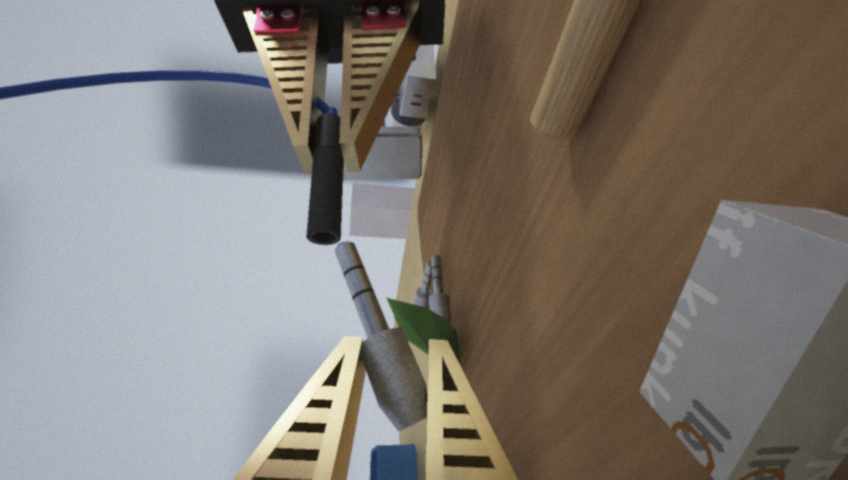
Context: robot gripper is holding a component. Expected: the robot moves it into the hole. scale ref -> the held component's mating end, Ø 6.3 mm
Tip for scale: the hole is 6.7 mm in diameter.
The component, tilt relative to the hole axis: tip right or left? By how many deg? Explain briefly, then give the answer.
Tip at [343, 245]
50 mm back along its center line: [410, 414]
If it were straight, that would be at [337, 434]
The difference has a component of 71.9 px right
At about 4.22 px/mm, that's 71.9 / 4.22 = 17.0 mm
Its tail end leans asin(17.0 / 50) = 20° that way, so its tip points left
Answer: 20 degrees left
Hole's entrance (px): [323, 237]
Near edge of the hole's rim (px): [323, 231]
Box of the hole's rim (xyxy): [312, 231, 335, 242]
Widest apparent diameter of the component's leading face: 15 px
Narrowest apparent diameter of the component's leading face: 7 px
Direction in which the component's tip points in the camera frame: [-0.41, -0.81, 0.42]
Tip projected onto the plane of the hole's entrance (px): [344, 236]
